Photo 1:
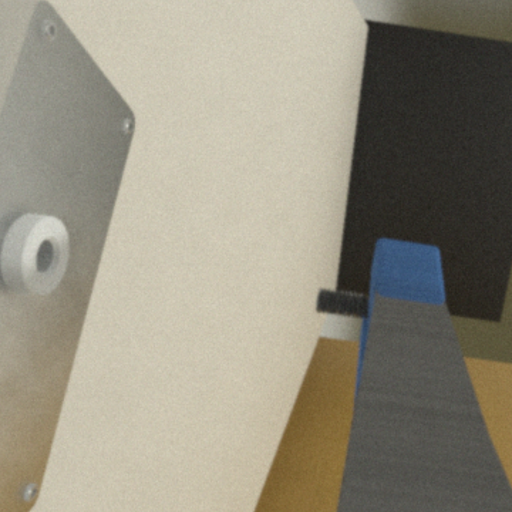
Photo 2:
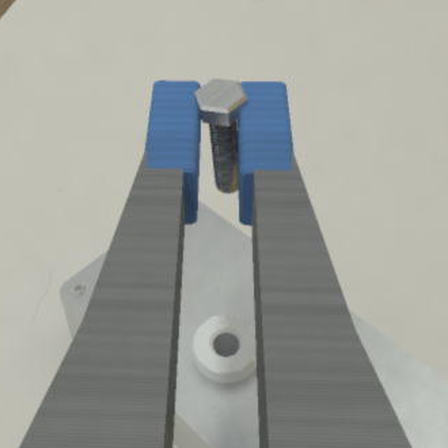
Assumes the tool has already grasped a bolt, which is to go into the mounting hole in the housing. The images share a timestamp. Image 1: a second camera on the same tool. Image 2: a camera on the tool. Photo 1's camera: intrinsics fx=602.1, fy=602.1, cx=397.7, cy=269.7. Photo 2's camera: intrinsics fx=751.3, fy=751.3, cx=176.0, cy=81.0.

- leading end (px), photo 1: (318, 300)
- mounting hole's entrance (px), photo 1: (48, 256)
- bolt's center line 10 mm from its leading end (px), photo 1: (361, 306)
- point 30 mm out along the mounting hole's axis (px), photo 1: (184, 276)
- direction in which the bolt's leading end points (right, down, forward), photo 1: [-0.99, -0.14, 0.04]
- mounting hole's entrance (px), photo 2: (226, 342)
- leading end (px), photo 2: (228, 184)
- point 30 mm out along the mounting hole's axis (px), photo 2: (222, 273)
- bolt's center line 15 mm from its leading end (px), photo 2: (224, 136)
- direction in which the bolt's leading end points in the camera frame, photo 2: [0.10, 0.75, 0.66]
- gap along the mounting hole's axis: 59.7 mm
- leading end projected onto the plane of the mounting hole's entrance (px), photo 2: (233, 338)
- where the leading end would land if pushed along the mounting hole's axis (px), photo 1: (53, 261)

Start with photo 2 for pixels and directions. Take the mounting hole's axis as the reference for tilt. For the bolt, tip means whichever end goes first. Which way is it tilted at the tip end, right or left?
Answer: right

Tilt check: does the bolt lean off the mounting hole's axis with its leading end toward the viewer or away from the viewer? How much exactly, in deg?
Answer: 3 degrees away

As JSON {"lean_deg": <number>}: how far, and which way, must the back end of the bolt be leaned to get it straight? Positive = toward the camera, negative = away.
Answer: {"lean_deg": -3}

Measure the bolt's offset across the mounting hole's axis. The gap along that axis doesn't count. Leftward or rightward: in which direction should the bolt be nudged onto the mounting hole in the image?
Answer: Leftward

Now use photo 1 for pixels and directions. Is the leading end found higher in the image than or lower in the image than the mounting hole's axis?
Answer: lower
